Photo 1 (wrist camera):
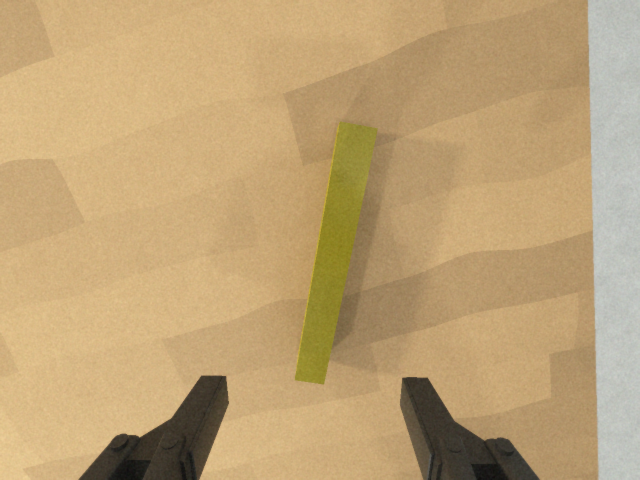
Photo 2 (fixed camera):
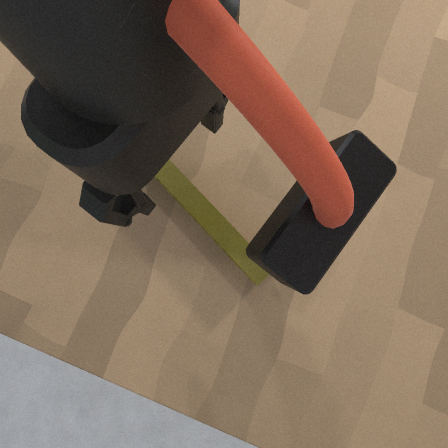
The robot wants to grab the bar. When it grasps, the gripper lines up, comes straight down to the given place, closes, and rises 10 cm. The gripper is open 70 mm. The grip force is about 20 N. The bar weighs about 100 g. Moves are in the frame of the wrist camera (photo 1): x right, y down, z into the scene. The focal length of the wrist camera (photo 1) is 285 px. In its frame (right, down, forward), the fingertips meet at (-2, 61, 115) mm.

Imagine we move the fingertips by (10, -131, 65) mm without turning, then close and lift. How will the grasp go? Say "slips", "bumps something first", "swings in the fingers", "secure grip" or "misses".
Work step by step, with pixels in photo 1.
Open fingertips: (276, 128) and (387, 128)
Their height above the table: 6 mm
Way in: clear.
The fingers overlap it by 23 mm from their tips.
Width at the pads: 21 mm
Once gripped, the pads press on it head-on.
Weight: about 100 g
Center of mass: (330, 262), 85 mm horizontally from the middle of where it's gripped
The pads can hold that.
Answer: secure grip

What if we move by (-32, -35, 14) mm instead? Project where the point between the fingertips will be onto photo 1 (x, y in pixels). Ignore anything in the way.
(245, 298)

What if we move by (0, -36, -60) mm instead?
(308, 368)

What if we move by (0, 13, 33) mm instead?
(315, 381)

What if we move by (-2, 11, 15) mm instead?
(309, 398)
